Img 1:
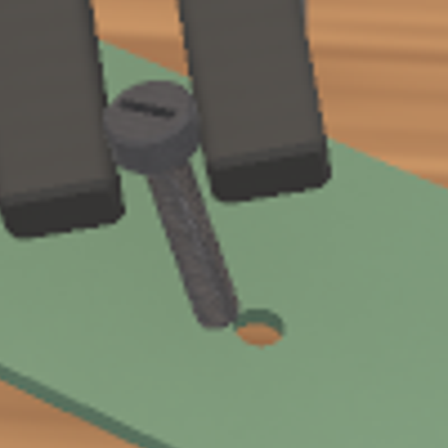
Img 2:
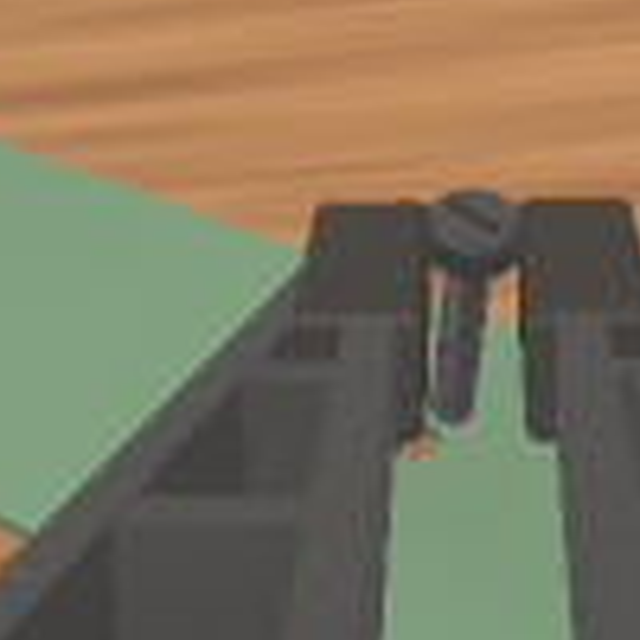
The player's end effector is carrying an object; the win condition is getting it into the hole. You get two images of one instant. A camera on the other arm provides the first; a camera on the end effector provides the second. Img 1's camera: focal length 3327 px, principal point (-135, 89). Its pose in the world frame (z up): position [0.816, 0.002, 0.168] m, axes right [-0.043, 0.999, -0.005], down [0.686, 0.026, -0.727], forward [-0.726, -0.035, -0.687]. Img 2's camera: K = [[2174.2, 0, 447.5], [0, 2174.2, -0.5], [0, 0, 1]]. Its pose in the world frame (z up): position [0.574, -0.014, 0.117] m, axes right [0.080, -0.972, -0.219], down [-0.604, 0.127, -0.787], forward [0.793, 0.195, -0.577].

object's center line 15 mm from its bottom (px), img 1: (159, 144)
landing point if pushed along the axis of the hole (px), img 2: (457, 428)
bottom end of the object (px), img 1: (218, 313)
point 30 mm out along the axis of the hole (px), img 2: (300, 99)
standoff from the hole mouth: 2.0 mm
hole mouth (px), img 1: (259, 327)

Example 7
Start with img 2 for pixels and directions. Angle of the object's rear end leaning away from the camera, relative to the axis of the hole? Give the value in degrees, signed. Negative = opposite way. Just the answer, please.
-8

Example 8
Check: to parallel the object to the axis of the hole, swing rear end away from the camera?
yes
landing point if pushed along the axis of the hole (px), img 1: (216, 335)
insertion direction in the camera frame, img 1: [0.00, 0.73, 0.69]
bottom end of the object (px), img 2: (451, 407)
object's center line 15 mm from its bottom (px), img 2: (471, 250)

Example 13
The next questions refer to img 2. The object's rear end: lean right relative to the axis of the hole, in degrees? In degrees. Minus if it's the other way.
16
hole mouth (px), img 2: (416, 441)
